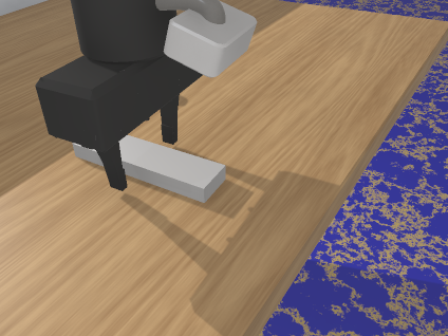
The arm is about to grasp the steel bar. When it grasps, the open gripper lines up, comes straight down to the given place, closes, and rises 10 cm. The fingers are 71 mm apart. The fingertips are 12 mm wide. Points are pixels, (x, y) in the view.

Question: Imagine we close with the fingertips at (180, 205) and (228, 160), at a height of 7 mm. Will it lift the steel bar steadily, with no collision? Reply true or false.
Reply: false
